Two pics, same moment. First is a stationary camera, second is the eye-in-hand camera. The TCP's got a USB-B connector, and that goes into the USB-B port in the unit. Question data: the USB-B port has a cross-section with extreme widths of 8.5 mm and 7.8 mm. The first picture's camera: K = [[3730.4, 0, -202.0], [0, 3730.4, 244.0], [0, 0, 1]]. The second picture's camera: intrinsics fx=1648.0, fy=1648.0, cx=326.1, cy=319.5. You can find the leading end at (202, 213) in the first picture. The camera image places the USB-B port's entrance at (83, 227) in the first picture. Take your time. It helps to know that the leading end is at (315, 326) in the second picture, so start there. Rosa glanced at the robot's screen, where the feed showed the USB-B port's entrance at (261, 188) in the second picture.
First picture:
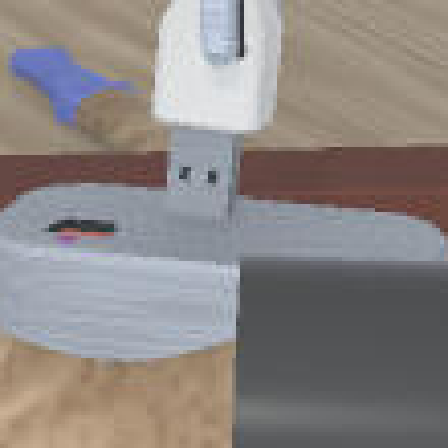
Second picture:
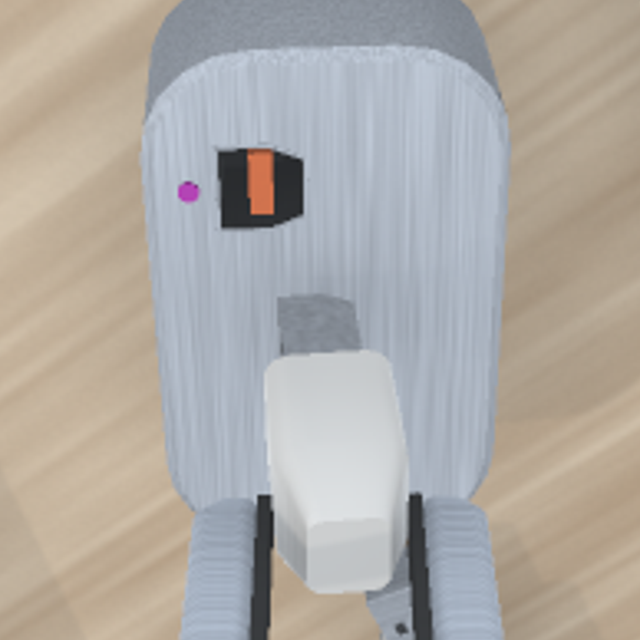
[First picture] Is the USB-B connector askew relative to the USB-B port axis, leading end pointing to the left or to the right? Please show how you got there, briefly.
Leading end at (202, 213)
10 mm back along its center line: (210, 136)
If it were straight, that would be at (204, 137)
The difference has a component of 5.8 px to the right
At about 8.0 px/mm, that's 5.8 / 8.0 = 0.7 mm
Its rear end leans asin(0.7 / 10) = 4° that way, so its leading end points to the left
Answer: left
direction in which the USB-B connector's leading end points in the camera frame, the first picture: [-0.07, 0.97, 0.25]
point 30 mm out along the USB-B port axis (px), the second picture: (265, 383)
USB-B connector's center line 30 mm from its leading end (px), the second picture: (348, 552)
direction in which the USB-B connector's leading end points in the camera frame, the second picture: [-0.09, -0.61, 0.78]
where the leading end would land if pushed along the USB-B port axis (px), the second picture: (315, 313)
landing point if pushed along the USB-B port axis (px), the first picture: (201, 229)

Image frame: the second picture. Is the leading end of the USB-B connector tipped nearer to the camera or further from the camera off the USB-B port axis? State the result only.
nearer

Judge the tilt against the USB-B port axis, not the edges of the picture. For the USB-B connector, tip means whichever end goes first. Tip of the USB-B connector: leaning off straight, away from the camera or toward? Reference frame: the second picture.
Toward
